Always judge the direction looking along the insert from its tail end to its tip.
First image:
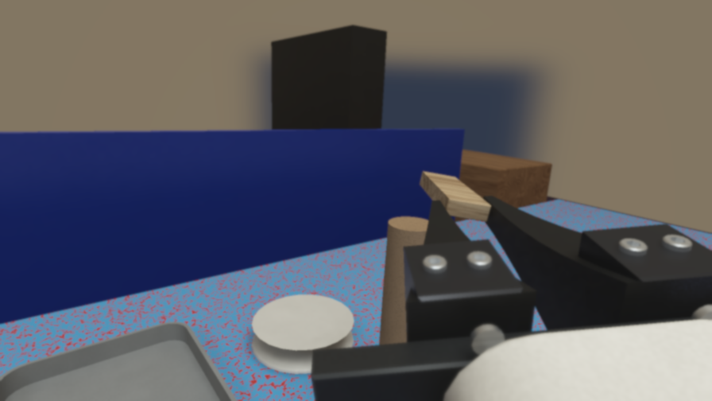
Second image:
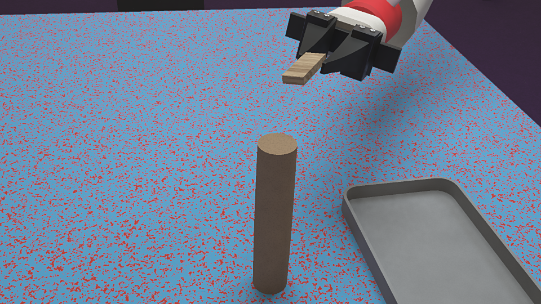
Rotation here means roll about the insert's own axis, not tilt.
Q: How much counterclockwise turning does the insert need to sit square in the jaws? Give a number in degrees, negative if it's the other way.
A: 15
